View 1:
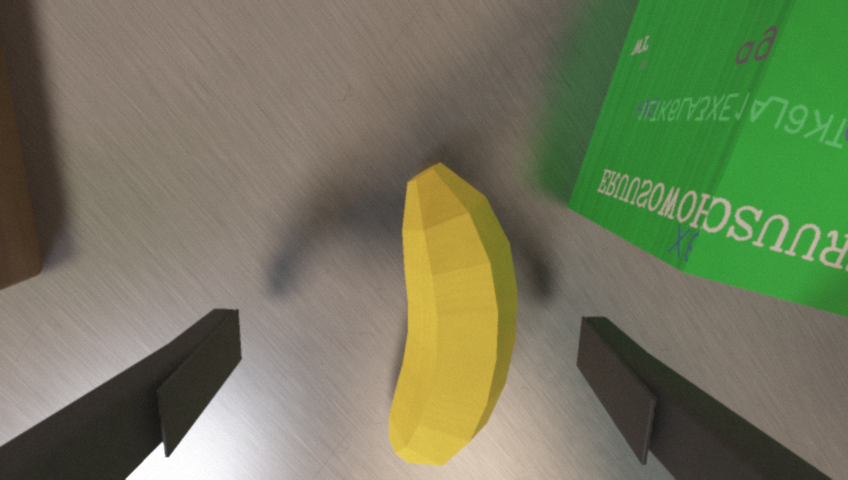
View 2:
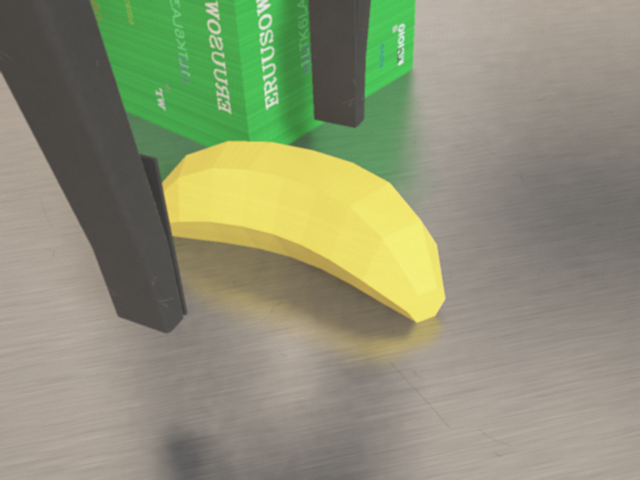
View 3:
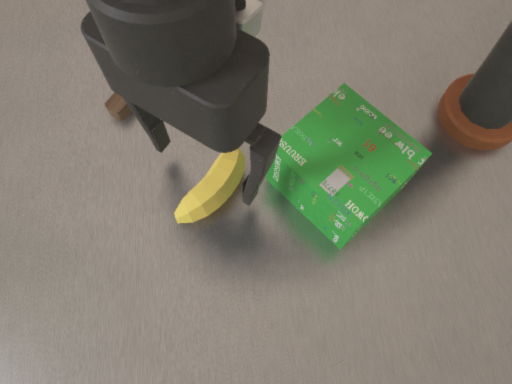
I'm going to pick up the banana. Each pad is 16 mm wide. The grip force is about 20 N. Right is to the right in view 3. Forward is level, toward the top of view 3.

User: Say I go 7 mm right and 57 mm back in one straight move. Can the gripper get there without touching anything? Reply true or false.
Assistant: true
